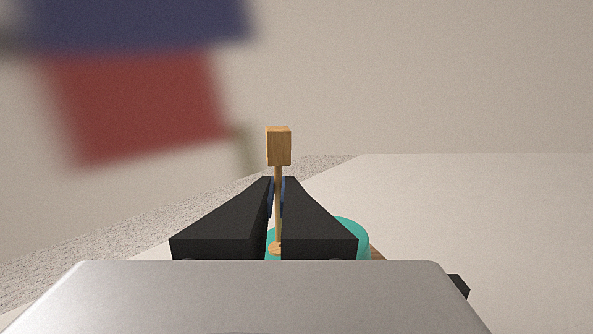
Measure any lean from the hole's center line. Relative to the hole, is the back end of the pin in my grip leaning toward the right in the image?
Yes
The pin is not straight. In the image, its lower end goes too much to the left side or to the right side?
left
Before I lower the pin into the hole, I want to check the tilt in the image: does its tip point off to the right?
No
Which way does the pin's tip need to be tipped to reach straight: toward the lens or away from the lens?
Toward the lens, by 11.5°.
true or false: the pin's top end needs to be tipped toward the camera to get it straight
false
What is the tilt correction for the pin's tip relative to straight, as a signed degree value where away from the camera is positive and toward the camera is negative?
-11.5°
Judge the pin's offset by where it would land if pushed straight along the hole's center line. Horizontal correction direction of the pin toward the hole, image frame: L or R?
R
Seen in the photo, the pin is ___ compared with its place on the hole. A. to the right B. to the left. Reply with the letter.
B
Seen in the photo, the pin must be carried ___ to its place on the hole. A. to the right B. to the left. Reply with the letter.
A
